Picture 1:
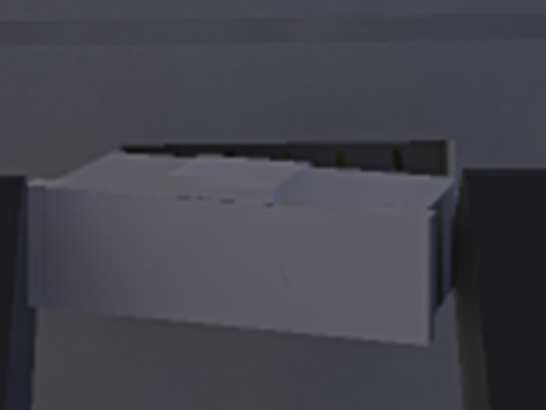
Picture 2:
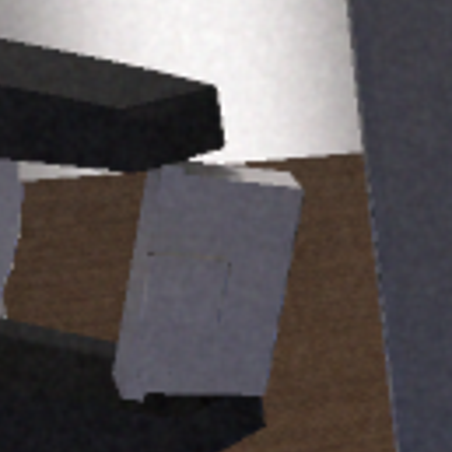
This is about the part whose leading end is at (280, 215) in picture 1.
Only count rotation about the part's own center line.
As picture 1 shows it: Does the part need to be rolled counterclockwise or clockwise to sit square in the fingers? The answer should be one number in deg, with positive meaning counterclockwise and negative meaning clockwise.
2
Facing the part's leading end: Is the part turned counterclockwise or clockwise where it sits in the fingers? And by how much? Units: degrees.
counterclockwise, 2 degrees
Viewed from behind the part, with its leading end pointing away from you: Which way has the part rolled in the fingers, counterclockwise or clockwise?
clockwise
